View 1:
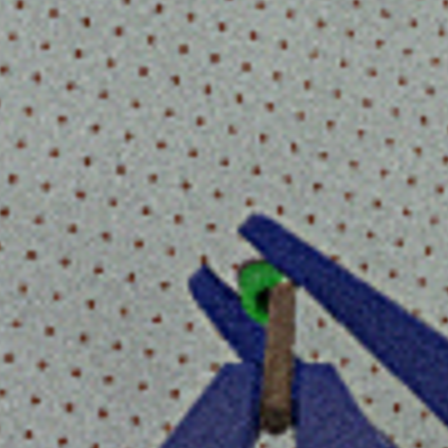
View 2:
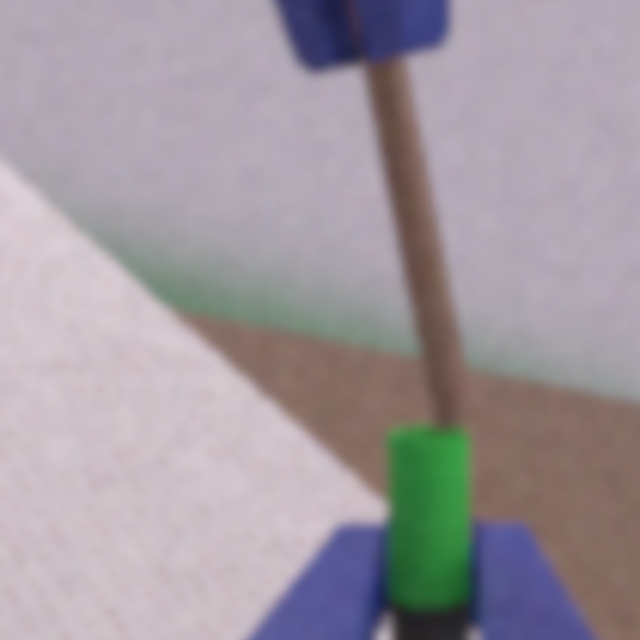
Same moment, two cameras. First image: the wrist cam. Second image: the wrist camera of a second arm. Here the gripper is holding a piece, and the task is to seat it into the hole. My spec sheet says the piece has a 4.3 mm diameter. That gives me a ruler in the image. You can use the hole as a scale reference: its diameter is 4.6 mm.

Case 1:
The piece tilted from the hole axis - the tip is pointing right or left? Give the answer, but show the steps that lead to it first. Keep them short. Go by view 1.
Tip at [283, 293]
50 mm back along its center line: [275, 413]
If it were straight, that would be at [319, 359]
The difference has a component of 42.8 px left
At about 7.63 px/mm, that's 42.8 / 7.63 = 5.6 mm
Its rear end leans asin(5.6 / 50) = 6° that way, so its tip points right
So: Right
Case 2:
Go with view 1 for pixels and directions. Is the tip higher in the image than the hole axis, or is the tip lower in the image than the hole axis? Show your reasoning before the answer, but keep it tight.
Tip at [283, 293], hole at [268, 301]
Gap along the axis ≈ 1.0 mm
Pushed straight in, it lands at [283, 292]
Its miss has a component of 8.4 px toward the top of the picture
Scale that way ≈ 5.88 px/mm
Offset = 8.4 / 5.88 = 1.4 mm
So: Higher
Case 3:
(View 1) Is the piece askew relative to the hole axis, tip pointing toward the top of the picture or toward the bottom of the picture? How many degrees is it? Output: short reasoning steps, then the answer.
Tip at [283, 293]
50 mm back along its center line: [275, 413]
If it were straight, that would be at [319, 359]
The difference has a component of 54.5 px toward the bottom of the picture
At about 7.44 px/mm, that's 54.5 / 7.44 = 7.3 mm
Its rear end leans asin(7.3 / 50) = 8° that way, so its tip points toward the top of the picture
So: Up, 8°
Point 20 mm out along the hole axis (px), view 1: [279, 324]
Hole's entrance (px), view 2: [427, 432]
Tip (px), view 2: [455, 423]
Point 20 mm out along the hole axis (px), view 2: [425, 224]
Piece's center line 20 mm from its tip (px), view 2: [414, 219]
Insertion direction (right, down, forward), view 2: [0.01, 0.96, 0.26]
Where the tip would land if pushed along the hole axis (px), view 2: [455, 433]
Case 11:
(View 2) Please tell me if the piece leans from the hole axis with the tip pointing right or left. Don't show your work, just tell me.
Right
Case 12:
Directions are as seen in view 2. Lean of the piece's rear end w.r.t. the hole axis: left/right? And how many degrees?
Left, 11°
